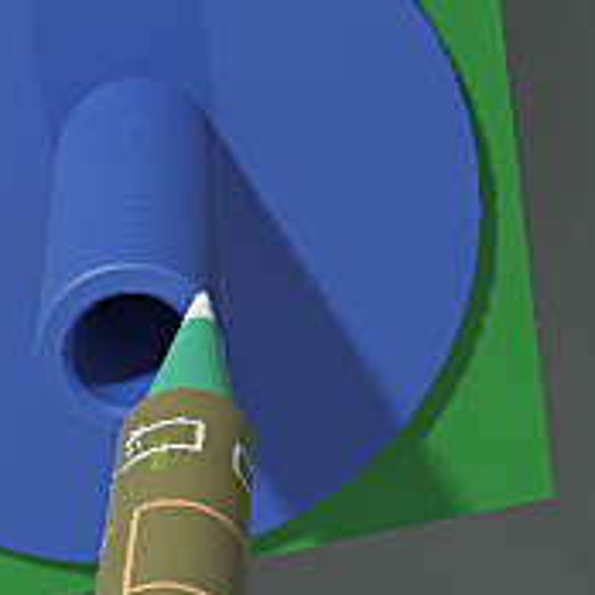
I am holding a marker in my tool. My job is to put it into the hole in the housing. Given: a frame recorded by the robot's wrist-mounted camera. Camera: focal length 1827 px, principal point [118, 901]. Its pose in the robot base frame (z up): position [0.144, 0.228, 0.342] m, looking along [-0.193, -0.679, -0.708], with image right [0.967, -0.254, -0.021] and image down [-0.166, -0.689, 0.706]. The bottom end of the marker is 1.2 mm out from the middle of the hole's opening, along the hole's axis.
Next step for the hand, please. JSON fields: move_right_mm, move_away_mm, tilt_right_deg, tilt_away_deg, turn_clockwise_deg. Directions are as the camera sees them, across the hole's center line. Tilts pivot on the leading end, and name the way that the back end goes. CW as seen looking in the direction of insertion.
{"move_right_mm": -8.4, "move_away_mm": 7.9, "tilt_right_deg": 3, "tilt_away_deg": 0, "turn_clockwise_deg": 0}

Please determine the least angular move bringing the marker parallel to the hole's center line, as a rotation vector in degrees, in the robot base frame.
[1, 3, 0]

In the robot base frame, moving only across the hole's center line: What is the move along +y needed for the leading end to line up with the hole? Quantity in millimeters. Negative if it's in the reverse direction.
-6

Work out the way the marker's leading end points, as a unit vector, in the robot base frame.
[0.06, -0.02, -1.00]

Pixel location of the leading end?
[202, 298]

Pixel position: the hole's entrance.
[132, 355]

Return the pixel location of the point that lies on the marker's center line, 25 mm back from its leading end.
[191, 406]

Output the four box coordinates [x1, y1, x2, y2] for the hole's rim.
[69, 297, 194, 411]

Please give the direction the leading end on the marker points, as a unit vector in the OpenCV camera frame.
[0.08, -0.70, 0.71]

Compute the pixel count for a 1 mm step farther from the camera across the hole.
7.6

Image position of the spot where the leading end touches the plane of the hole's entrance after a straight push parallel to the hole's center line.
[202, 294]

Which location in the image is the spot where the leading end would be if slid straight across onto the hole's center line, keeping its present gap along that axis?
[132, 360]

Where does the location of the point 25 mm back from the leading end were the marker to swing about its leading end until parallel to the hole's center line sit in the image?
[205, 408]
